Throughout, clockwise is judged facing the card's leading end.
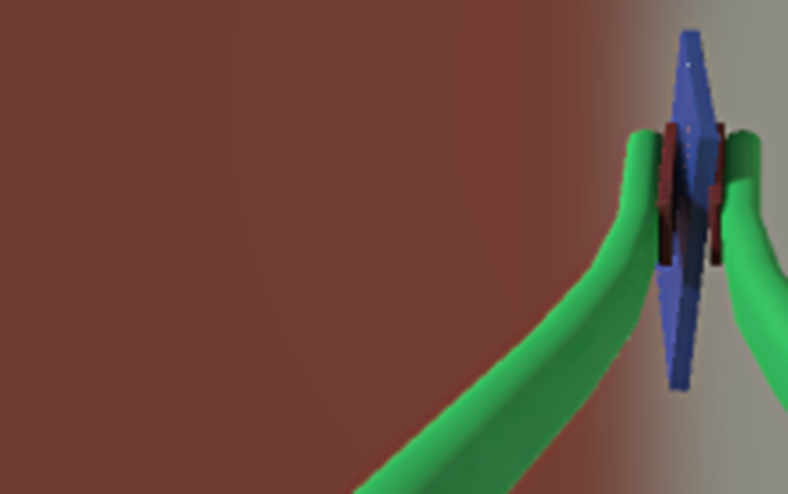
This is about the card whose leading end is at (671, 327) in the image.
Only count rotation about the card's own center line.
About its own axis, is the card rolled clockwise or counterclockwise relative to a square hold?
Clockwise
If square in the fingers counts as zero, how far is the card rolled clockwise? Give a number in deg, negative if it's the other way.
6
